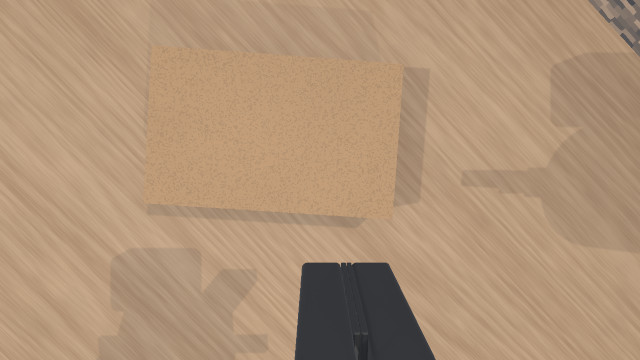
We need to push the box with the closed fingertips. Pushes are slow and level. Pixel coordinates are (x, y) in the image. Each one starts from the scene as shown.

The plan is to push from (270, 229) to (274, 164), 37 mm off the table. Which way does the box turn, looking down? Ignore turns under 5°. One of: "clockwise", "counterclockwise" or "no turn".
no turn

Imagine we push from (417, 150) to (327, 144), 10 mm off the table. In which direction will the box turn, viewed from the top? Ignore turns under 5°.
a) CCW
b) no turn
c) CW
b

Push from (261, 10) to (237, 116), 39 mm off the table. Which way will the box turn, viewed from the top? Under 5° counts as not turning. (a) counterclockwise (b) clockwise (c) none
a

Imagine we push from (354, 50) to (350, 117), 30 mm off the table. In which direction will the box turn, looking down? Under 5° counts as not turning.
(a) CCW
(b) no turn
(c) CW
c

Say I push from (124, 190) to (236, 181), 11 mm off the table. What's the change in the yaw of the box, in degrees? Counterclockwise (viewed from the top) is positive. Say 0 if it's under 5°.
14

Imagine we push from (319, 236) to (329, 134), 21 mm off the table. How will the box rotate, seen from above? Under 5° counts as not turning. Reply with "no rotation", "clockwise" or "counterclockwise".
counterclockwise

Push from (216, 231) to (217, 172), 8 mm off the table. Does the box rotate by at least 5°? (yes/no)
yes
